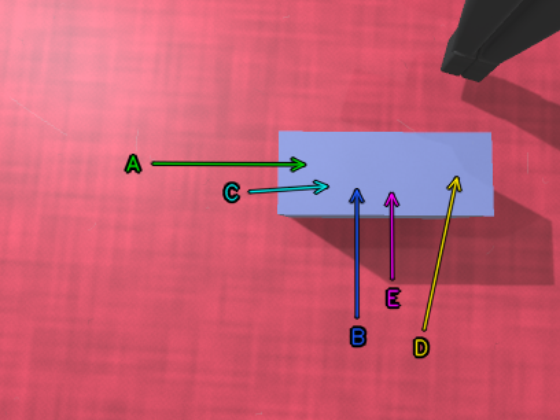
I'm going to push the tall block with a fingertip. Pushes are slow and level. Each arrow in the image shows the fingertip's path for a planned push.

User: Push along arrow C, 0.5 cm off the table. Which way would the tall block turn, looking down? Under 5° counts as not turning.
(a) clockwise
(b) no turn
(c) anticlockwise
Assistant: b
